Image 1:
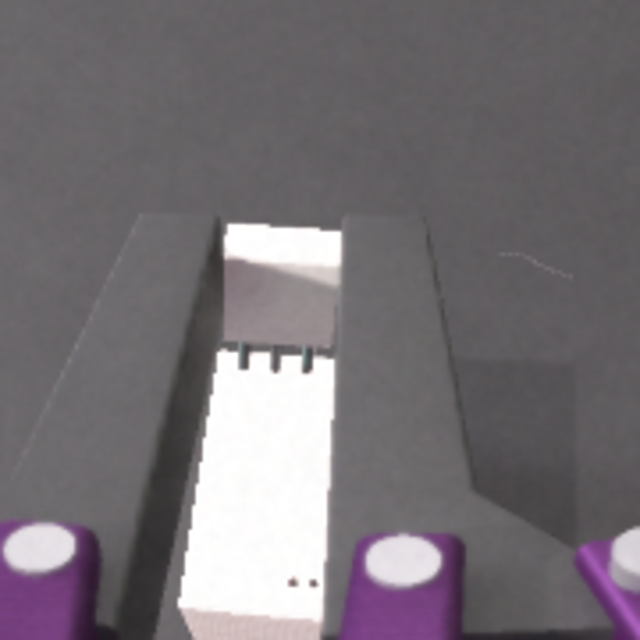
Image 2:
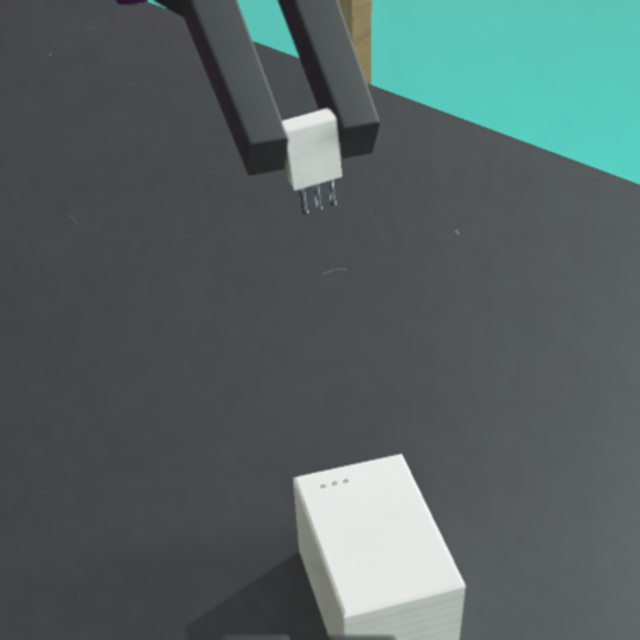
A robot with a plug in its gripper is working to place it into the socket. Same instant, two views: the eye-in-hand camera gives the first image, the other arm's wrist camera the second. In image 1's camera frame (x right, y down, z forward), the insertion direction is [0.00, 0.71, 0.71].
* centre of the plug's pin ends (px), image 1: (275, 368)
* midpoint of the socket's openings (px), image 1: (314, 583)
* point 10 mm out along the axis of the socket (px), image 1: (311, 564)
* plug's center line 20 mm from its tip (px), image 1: (283, 259)
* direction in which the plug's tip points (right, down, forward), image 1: [-0.10, 0.75, 0.66]
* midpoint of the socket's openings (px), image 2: (333, 483)
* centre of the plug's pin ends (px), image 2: (319, 208)
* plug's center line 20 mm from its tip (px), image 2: (308, 130)
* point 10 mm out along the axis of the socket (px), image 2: (333, 459)
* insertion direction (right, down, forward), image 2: [-0.01, 0.69, 0.73]
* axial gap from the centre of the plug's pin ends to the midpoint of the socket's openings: 87 mm
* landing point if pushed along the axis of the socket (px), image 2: (330, 471)
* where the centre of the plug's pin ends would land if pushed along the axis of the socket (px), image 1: (309, 609)
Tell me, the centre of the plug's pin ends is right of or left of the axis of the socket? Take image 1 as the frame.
left
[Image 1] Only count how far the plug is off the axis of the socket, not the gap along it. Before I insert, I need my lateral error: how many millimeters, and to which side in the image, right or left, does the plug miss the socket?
1 mm, left
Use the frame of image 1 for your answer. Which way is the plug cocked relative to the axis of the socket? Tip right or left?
left
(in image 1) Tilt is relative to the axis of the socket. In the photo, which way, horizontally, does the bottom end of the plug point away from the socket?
Left
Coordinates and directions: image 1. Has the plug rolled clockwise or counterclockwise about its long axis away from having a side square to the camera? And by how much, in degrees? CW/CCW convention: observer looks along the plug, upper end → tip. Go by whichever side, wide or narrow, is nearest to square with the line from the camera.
counterclockwise, 1°
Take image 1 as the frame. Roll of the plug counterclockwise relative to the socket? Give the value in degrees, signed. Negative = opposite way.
4
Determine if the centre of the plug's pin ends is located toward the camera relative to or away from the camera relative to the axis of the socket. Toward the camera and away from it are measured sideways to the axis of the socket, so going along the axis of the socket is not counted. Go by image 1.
toward
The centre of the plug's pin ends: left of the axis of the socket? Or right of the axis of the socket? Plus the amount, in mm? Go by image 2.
left, 1 mm
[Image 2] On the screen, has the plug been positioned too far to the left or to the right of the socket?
It has been positioned too far to the left.
